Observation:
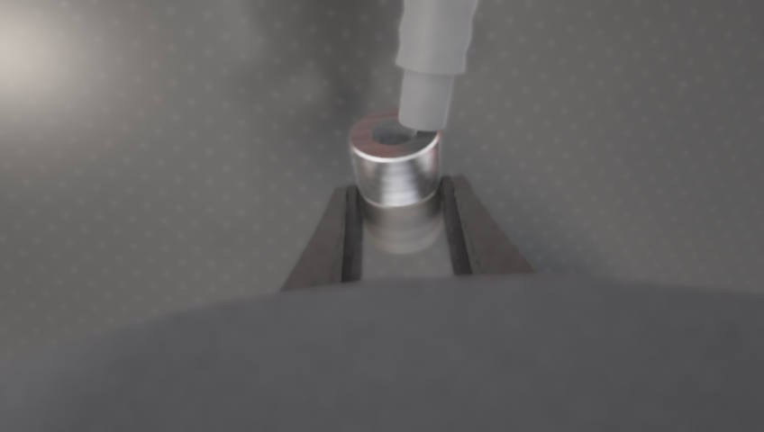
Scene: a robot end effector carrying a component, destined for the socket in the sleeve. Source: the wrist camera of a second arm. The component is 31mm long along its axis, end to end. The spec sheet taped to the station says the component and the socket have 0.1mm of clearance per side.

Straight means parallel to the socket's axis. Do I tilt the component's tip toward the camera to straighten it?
No.
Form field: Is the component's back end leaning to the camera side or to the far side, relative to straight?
The back end leans 16° to the far side.
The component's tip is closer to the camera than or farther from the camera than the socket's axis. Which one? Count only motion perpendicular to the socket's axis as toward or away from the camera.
Closer
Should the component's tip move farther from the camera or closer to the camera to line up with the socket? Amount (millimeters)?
1 mm farther
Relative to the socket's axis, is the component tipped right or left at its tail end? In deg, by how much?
12° right
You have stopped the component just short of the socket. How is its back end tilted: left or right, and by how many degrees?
Right, 12°
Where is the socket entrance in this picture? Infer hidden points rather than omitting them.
(393, 131)
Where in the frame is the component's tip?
(421, 123)
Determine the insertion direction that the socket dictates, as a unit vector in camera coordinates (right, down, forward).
[0.11, 0.70, 0.71]
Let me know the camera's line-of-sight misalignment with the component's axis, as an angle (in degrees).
73
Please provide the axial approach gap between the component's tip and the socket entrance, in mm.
2
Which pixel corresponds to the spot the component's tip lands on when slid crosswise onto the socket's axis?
(392, 123)
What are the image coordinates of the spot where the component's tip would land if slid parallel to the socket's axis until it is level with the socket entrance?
(422, 132)
